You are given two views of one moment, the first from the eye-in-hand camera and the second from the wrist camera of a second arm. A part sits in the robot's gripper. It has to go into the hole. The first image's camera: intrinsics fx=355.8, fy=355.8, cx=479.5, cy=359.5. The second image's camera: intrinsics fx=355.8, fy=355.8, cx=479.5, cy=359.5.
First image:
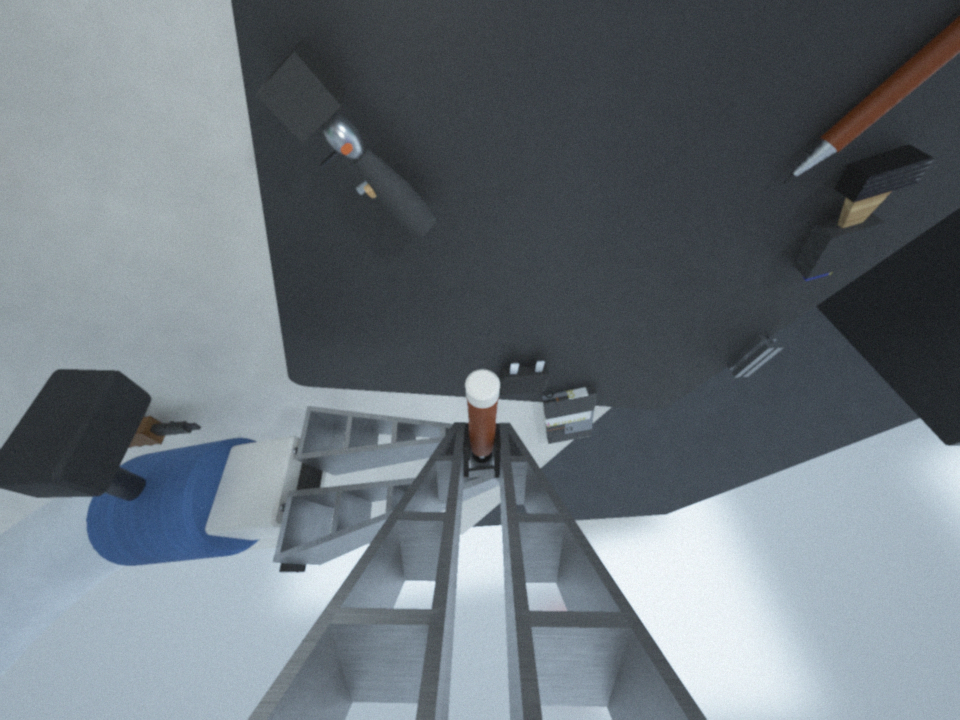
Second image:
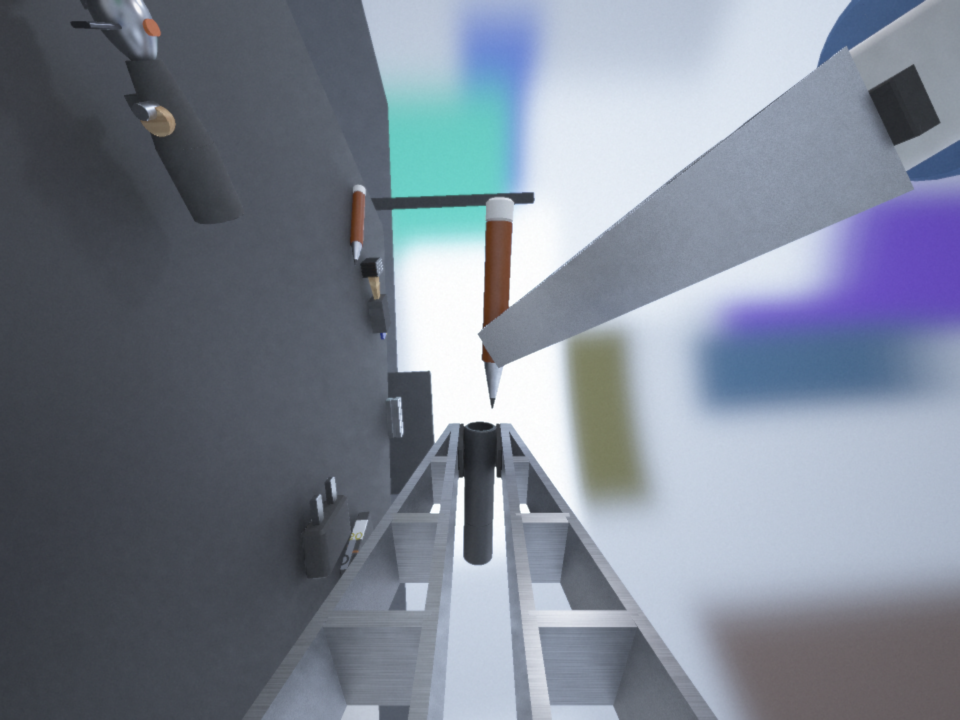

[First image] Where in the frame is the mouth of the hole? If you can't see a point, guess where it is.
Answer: (481, 452)

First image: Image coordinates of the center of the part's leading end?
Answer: (481, 457)

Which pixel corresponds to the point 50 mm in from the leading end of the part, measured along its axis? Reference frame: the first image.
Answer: (482, 423)

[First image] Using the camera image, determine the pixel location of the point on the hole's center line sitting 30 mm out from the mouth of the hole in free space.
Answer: (481, 434)

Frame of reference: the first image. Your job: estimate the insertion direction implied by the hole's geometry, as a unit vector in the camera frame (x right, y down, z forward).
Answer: [0.00, 0.53, 0.85]

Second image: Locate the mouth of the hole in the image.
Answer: (480, 426)

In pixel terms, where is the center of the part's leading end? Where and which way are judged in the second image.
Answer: (492, 409)

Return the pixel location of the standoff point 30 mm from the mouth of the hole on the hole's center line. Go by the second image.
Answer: (481, 359)

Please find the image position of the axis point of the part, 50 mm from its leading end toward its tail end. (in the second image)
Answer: (496, 293)

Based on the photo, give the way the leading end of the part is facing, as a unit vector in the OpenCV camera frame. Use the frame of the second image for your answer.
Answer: [-0.03, 0.99, 0.16]

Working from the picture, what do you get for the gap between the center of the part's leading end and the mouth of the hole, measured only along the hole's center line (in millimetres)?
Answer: 8.1 mm

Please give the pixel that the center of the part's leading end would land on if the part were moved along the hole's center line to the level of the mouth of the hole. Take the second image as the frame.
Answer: (491, 426)

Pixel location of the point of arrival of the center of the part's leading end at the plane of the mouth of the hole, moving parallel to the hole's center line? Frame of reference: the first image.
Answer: (481, 461)

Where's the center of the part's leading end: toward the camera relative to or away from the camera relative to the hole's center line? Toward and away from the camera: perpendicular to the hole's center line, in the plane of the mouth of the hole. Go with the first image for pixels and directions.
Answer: Toward

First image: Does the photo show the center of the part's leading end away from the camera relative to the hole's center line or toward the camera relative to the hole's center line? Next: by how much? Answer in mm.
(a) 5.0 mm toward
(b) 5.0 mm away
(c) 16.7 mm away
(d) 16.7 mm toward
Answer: a

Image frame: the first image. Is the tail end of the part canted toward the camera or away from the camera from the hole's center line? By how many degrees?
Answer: Toward, 1°

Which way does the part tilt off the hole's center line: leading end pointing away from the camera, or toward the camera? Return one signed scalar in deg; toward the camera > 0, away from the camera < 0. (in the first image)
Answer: -1

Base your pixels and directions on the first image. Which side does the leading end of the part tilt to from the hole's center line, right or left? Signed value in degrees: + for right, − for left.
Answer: 0

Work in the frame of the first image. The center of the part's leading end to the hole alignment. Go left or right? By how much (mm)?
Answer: 0.0 mm

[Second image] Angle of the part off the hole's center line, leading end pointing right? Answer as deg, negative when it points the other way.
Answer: -1
